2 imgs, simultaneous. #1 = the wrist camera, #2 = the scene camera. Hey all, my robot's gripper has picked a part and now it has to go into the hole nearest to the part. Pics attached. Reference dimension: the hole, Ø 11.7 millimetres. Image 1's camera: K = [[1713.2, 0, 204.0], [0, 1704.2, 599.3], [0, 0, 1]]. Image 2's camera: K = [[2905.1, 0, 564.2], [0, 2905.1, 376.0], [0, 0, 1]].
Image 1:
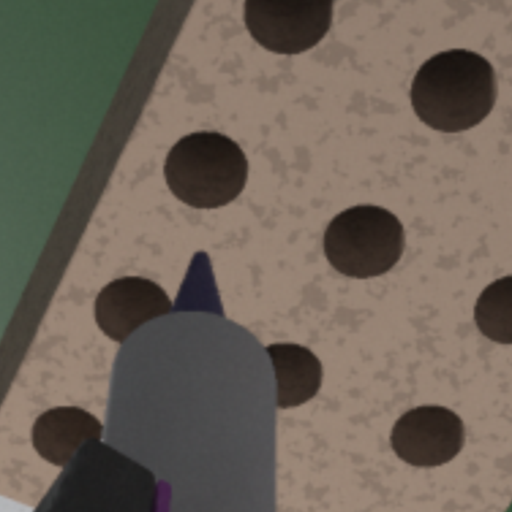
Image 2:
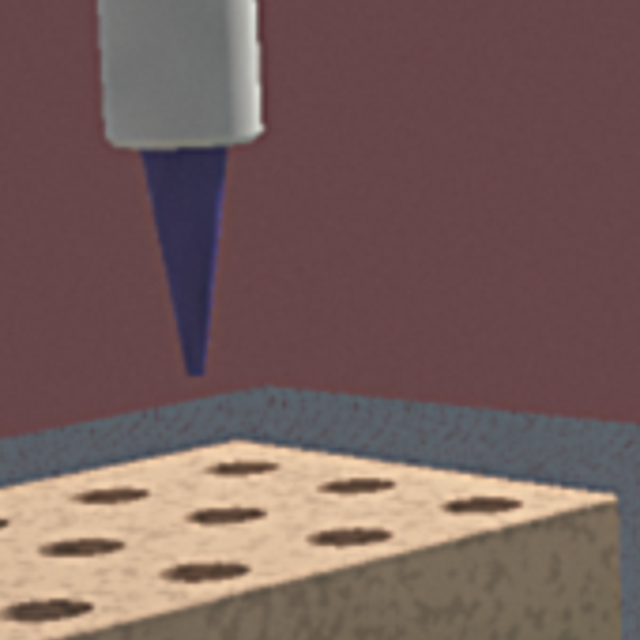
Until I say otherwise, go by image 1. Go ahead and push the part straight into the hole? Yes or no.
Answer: Yes. It's lined up and straight, so guide it straight in.
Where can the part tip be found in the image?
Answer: (200, 258)
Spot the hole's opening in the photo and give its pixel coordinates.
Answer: (206, 170)
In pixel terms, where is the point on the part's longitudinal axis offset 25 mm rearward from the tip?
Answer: (194, 361)
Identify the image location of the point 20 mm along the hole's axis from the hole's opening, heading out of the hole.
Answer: (202, 238)
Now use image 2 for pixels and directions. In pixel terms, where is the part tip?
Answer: (195, 375)
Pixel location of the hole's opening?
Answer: (204, 572)
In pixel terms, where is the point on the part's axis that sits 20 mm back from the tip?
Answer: (187, 214)
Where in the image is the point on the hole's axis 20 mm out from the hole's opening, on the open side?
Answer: (196, 414)
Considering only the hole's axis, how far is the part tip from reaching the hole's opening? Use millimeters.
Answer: 24.8 mm
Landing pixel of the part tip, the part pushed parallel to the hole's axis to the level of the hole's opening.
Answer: (205, 571)
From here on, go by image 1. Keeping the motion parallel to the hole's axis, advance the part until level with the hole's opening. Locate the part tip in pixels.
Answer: (205, 172)
